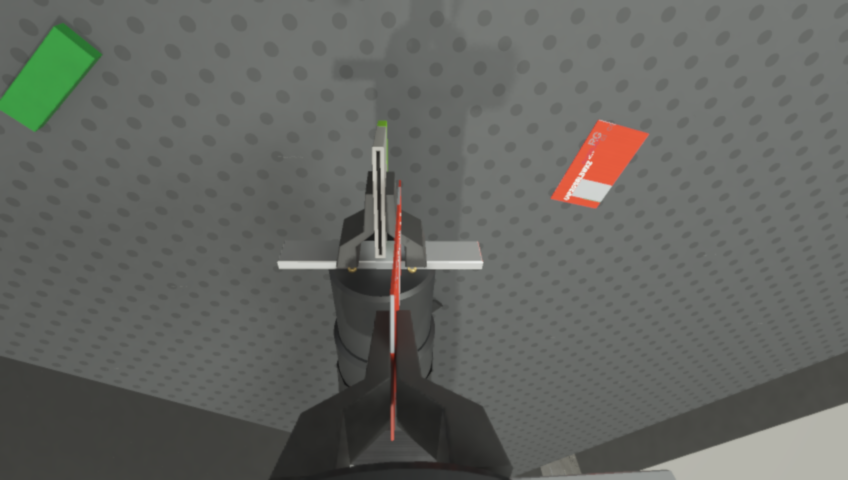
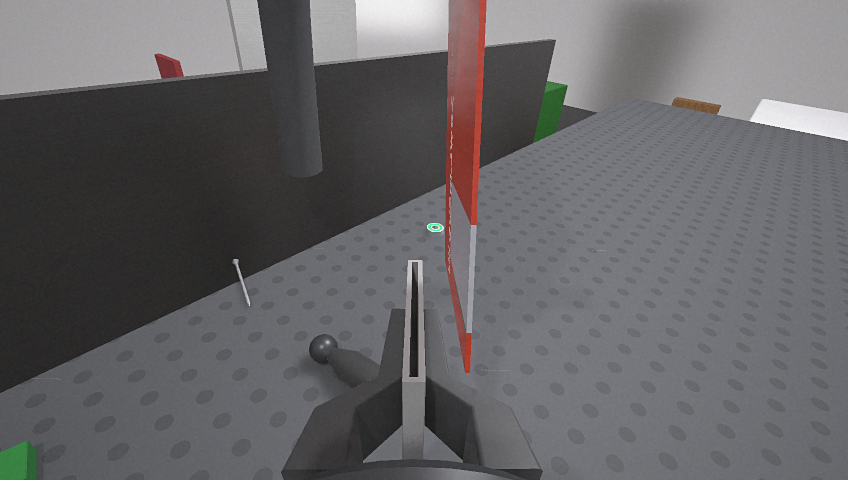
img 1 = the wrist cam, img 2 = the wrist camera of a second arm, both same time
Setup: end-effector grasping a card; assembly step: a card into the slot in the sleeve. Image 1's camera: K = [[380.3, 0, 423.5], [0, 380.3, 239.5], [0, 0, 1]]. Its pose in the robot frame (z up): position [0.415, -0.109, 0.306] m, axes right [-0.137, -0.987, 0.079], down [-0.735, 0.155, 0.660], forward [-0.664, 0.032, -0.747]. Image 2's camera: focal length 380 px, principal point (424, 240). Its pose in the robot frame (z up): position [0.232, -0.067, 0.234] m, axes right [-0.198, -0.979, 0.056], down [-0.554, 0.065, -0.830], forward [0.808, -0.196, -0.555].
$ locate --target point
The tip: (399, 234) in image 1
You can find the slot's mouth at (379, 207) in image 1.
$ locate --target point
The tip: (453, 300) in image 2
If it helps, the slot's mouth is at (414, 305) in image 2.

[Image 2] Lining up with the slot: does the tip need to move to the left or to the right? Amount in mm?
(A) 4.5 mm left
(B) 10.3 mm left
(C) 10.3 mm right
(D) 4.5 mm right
B

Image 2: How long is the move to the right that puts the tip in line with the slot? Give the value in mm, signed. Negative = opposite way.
-10.3

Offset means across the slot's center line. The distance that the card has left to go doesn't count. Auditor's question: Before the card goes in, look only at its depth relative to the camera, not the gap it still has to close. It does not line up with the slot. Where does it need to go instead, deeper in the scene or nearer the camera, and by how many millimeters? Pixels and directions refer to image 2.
Deeper in the scene, 9.8 mm

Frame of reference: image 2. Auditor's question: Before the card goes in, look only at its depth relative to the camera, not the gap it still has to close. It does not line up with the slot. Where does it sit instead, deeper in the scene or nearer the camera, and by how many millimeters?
Nearer the camera, 9.8 mm

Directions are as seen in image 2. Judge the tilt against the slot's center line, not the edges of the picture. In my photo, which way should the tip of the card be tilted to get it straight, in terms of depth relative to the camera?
Away from the camera

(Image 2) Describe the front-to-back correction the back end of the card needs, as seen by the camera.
Leaning toward the camera

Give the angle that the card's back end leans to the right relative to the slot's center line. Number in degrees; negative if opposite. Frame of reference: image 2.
-1.4

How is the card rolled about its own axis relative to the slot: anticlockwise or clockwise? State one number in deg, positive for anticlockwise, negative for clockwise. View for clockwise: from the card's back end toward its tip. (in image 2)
0.0
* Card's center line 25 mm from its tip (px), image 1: (398, 261)
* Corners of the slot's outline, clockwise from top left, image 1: (375, 151), (380, 151), (382, 255), (378, 255)
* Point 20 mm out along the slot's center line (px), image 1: (377, 227)
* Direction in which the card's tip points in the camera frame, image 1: [-0.03, -0.46, 0.89]
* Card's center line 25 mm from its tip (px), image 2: (456, 203)
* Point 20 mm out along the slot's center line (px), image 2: (415, 240)
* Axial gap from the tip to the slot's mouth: 8.3 mm
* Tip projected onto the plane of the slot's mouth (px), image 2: (452, 328)
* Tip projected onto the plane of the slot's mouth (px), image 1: (399, 226)
